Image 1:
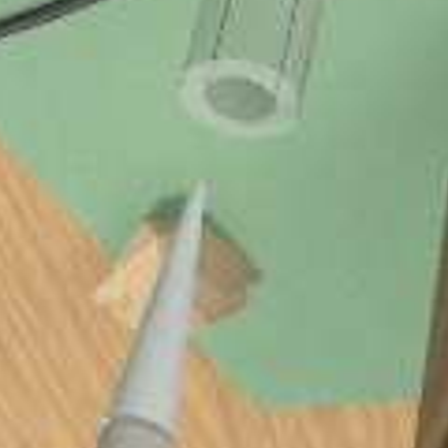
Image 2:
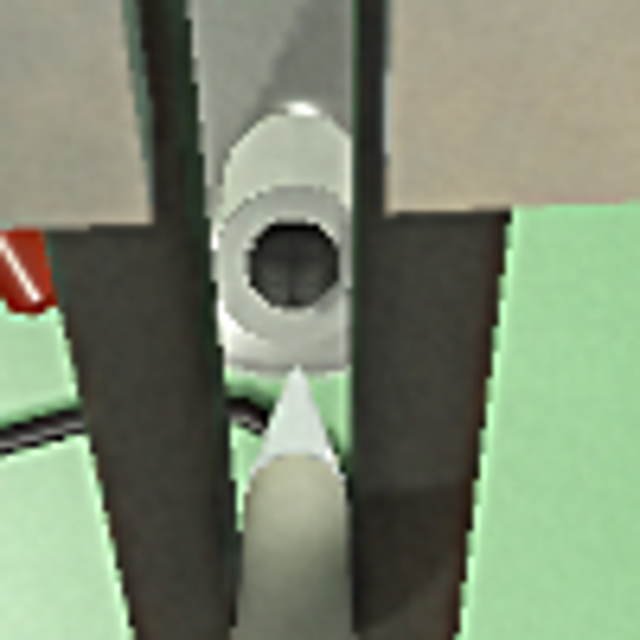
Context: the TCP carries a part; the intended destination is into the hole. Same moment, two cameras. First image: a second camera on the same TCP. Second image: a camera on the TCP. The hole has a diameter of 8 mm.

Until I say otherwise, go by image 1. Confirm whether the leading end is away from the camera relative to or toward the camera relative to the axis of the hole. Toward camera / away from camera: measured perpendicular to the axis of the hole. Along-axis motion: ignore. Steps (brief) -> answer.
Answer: Image 1: leading end at [199, 186], hole at [239, 99]
Image 2: leading end at [296, 377], hole at [293, 265]
Let g be the gap along the axis, d the offset away from image 1's camera, and s the offset to the right in image 1
s ≈ -2.0 mm
In image 1 it looks 10.5 mm out along the axis: 0.79 g + 0.61 d = 10.5
In image 2 it looks 9.2 mm out along the axis: 0.24 g + 0.92 d - 0.31 s = 9.2
Solving: g = 7.6 mm, d = 7.3 mm
Final answer: Away

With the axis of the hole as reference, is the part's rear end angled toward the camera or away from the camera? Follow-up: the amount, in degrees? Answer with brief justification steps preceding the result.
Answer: If it were straight, the part would be seen about 56° from end-on
It's seen about 56° from end-on
Its rear end leans 56 - 56 = 0°
Final answer: 0°
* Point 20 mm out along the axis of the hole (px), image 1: [203, 247]
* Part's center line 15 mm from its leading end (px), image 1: [171, 298]
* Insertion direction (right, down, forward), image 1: [0.26, -0.79, 0.56]
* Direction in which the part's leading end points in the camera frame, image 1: [0.26, -0.79, 0.56]
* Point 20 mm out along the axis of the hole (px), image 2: [292, 328]
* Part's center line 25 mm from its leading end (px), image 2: [295, 472]
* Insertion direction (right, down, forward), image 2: [0.11, -0.40, 0.91]
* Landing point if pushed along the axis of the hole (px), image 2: [296, 351]
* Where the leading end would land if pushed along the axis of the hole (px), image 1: [212, 132]
